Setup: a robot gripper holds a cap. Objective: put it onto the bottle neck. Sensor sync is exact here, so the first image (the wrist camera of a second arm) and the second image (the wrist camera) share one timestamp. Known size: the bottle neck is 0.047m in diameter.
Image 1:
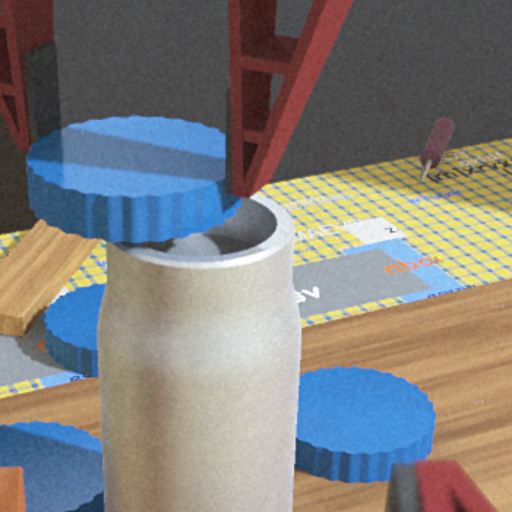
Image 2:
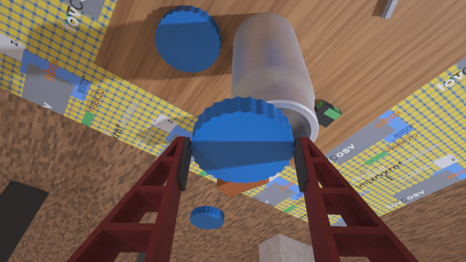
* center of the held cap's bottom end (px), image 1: [135, 197]
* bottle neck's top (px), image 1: [199, 221]
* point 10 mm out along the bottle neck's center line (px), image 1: [200, 184]
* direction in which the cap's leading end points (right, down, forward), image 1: [0.01, 0.84, 0.55]
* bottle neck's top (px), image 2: [275, 134]
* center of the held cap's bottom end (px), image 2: [242, 136]
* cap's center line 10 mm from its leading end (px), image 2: [242, 149]
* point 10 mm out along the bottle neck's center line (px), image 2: [277, 147]
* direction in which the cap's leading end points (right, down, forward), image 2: [0.03, -0.68, 0.73]
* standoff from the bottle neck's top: 2 mm
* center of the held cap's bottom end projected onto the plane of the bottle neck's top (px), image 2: [242, 133]
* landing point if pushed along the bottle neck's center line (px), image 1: [135, 205]

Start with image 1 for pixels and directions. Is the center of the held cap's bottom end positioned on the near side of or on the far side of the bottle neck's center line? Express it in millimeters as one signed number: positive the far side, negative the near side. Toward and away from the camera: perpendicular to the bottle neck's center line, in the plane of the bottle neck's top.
10

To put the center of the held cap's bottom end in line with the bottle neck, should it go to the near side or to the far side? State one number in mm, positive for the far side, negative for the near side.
-10

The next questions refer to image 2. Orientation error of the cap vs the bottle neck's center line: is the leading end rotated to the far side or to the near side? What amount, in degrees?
far side, 0.7°

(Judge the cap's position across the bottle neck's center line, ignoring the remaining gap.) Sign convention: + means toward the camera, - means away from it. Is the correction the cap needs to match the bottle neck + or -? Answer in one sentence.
The correction is -.

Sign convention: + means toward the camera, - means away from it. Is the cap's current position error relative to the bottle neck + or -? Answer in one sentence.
The error is +.
